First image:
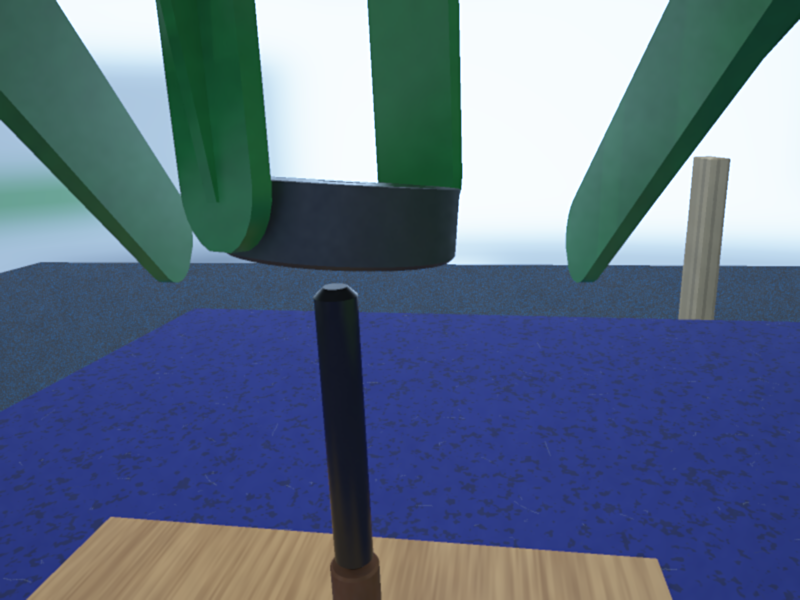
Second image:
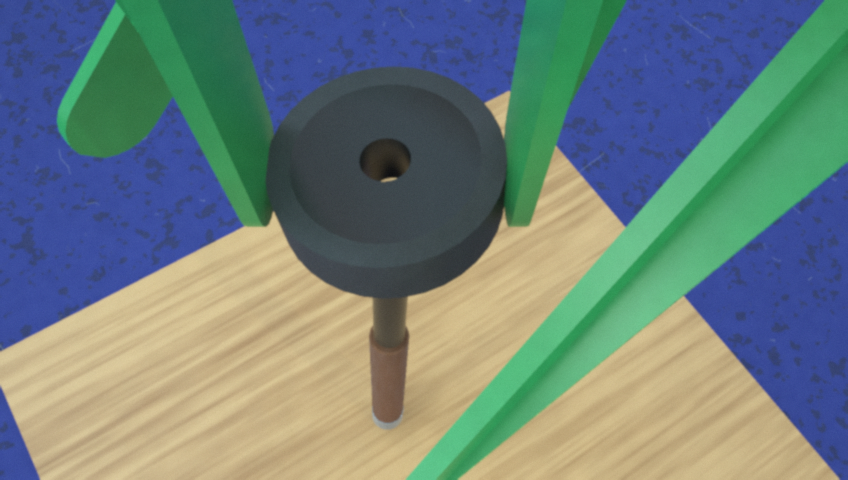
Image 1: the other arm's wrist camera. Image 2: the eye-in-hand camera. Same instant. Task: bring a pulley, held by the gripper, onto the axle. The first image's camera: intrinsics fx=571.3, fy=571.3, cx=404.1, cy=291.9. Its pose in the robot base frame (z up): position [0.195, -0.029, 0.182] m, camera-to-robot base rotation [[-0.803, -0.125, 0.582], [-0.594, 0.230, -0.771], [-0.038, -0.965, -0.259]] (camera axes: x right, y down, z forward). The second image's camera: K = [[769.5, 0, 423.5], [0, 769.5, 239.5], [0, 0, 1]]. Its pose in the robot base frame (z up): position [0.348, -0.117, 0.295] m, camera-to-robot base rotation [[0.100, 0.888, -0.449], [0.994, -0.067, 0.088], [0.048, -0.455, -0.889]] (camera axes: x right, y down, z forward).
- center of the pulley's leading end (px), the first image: (340, 252)
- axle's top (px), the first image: (334, 286)
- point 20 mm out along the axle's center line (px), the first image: (327, 185)
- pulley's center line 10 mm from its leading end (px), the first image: (342, 200)
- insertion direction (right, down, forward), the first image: [0.04, 0.97, 0.26]
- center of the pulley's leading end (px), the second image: (392, 198)
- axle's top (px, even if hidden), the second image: (391, 225)
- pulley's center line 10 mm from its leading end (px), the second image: (387, 170)
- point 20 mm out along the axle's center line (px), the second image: (392, 174)
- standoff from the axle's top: 7.2 mm
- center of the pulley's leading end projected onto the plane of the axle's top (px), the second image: (391, 215)
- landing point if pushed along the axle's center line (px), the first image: (342, 288)

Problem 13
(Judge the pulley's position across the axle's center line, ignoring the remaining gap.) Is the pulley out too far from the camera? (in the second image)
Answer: Yes

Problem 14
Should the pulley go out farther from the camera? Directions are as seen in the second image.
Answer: No

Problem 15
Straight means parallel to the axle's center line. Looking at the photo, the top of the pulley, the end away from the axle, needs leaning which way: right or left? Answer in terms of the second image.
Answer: right

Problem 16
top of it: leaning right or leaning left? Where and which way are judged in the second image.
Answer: left

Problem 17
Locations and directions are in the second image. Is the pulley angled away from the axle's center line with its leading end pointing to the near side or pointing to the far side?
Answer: near side
